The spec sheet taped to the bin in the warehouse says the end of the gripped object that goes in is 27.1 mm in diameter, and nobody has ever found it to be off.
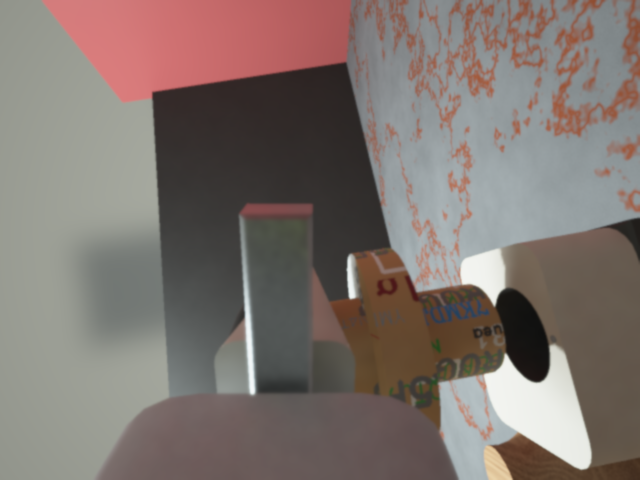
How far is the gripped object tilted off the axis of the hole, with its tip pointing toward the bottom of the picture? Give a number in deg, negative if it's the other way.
1
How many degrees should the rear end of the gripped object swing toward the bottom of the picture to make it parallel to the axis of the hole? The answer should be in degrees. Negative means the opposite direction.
1
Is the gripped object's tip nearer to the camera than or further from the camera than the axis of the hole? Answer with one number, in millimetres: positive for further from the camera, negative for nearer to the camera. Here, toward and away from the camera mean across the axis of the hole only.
-2.4
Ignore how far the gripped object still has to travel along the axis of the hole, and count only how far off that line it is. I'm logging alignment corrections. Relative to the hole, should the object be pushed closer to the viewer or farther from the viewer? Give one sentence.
It should be pushed farther from the viewer.
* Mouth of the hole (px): (519, 333)
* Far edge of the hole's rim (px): (499, 337)
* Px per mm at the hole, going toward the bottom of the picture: 3.4
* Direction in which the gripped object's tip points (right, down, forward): [0.99, -0.16, 0.05]
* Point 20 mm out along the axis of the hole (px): (457, 345)
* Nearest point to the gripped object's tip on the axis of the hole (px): (483, 340)
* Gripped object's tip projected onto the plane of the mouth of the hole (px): (518, 319)
